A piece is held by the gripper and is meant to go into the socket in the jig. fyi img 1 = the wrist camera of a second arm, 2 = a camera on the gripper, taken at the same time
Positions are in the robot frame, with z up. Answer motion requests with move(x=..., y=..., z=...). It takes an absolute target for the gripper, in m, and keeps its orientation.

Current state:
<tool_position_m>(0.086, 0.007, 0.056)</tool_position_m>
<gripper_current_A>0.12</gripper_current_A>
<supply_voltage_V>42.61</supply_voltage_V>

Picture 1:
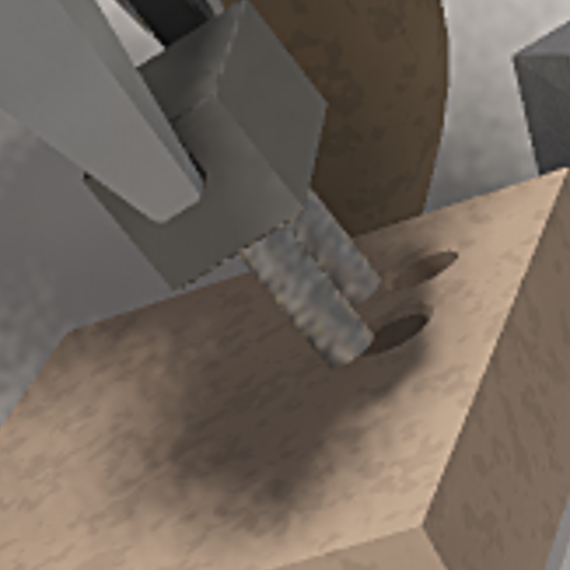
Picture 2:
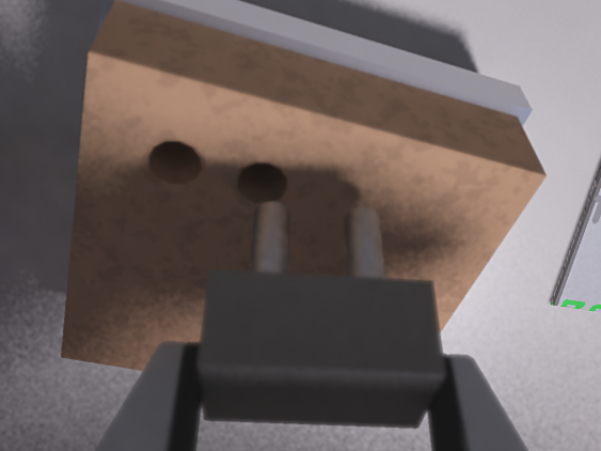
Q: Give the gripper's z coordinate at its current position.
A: 0.056
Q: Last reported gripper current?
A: 0.12 A
